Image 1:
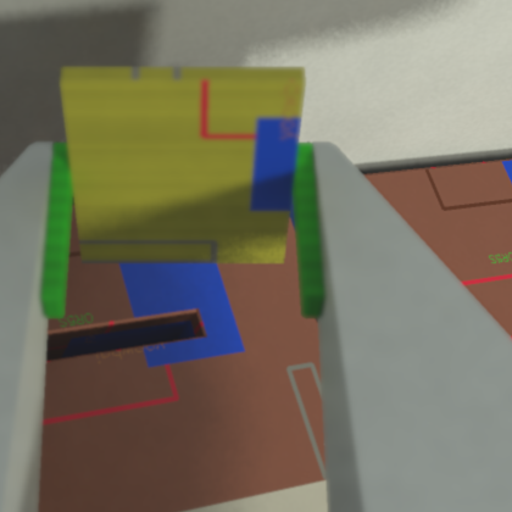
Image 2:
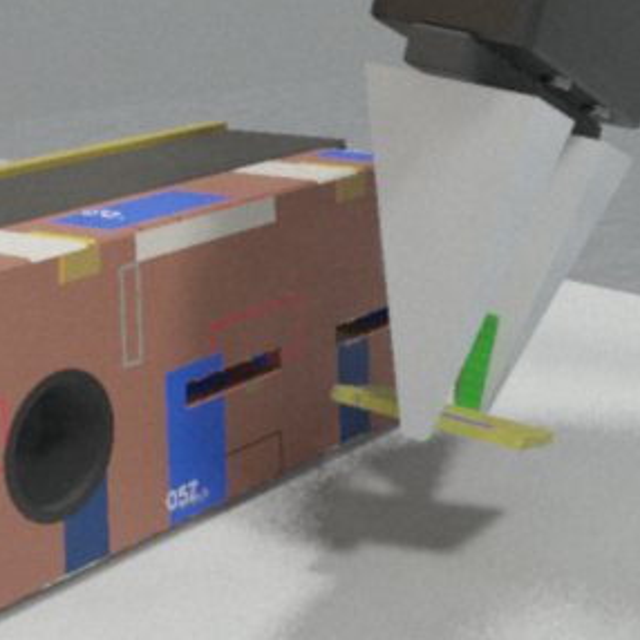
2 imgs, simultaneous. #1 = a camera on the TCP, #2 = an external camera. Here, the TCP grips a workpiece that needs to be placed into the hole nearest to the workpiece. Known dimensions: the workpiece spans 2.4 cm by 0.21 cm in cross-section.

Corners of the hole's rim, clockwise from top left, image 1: [22, 336], [197, 310], [204, 335], [29, 362]

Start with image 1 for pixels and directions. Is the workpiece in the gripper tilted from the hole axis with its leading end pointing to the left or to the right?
Right

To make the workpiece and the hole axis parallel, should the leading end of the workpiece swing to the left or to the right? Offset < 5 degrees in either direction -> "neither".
Left
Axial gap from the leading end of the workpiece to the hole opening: 27 mm
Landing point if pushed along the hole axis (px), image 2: [231, 369]
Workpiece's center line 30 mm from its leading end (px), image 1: [182, 87]
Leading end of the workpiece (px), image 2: [354, 391]

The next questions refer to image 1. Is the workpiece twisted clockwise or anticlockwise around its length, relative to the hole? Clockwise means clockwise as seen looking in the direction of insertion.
Clockwise

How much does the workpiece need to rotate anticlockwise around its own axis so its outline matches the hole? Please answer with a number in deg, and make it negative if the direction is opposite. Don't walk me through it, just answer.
17
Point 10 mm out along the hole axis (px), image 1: [134, 305]
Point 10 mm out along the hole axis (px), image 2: [280, 384]

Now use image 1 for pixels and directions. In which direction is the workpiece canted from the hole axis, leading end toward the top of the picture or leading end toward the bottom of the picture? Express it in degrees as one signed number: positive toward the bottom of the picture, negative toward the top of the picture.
6

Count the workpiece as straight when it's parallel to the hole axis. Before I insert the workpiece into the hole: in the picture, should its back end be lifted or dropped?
Dropped
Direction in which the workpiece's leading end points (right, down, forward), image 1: [0.00, 0.61, 0.79]
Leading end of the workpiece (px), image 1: [182, 257]
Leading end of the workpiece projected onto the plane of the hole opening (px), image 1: [126, 345]
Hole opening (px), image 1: [116, 335]
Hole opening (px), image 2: [236, 376]
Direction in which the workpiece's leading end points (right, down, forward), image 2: [-0.93, -0.18, 0.31]

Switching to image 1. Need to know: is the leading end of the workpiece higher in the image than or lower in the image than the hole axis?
Lower

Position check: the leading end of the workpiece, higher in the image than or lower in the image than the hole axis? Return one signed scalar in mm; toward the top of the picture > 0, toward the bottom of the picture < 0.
-1
